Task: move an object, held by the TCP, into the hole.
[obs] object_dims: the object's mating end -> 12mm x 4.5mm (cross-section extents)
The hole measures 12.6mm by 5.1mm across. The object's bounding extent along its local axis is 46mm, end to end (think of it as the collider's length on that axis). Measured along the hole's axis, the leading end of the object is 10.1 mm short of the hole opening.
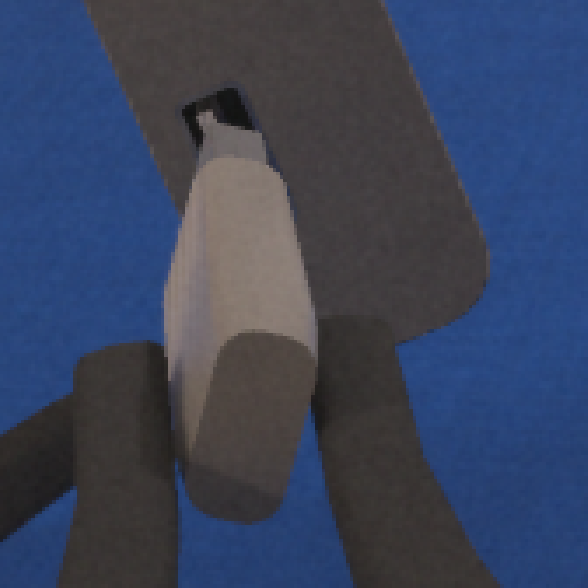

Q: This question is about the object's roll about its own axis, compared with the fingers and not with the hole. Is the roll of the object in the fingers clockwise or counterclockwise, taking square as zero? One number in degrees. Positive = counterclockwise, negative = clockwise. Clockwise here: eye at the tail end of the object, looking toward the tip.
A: -22

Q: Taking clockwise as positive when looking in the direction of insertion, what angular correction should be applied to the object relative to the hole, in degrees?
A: -37°

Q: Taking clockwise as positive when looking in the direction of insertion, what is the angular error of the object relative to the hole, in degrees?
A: 37°

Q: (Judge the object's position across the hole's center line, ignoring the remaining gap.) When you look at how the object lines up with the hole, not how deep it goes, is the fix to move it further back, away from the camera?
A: Yes

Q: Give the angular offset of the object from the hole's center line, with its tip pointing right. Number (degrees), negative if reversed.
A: 0

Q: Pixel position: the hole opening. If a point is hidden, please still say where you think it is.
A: (236, 162)

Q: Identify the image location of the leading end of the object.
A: (217, 195)

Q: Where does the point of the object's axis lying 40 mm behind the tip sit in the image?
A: (245, 391)

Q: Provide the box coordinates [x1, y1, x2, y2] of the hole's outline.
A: [179, 84, 293, 239]

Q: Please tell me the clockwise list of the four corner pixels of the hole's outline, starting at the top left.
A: (179, 107), (235, 84), (293, 216), (238, 239)

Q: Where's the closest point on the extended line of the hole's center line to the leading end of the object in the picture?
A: (243, 200)

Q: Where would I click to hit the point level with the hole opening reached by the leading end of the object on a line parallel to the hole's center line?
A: (212, 157)

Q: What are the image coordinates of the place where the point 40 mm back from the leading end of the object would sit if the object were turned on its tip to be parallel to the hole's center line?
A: (245, 391)
